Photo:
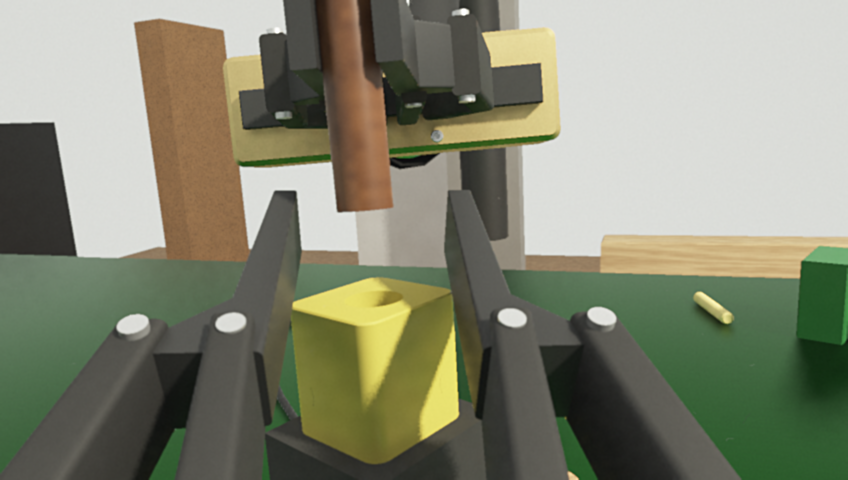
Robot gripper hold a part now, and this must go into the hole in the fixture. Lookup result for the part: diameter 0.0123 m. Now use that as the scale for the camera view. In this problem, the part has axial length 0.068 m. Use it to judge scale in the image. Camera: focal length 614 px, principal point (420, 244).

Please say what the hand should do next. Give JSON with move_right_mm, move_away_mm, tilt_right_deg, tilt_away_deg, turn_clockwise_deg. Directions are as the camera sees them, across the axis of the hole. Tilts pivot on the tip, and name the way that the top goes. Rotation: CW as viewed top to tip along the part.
{"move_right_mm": 0.4, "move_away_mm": 2.3, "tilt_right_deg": 1, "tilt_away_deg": -5, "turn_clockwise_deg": 0}
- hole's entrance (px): (373, 298)
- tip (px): (365, 209)
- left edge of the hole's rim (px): (344, 301)
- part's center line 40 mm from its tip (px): (346, 18)
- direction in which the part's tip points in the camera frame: [0.09, 0.99, 0.11]
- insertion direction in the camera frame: [0.06, 0.98, 0.20]
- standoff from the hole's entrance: 20.7 mm
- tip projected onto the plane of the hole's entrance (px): (372, 301)
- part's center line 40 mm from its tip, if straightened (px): (350, 14)
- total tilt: 5 degrees
